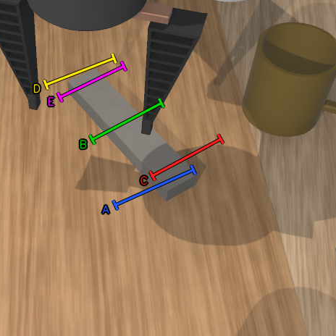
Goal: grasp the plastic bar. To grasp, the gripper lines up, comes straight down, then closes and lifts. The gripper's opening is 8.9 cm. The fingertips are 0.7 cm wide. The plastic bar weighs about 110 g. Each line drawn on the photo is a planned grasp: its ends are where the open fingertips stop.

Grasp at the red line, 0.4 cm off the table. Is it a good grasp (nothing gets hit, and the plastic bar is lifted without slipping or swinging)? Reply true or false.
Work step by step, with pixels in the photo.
Open fingertips: (152, 175) and (220, 139)
Way in: a finger hits the plastic bar at (155, 169).
Answer: false
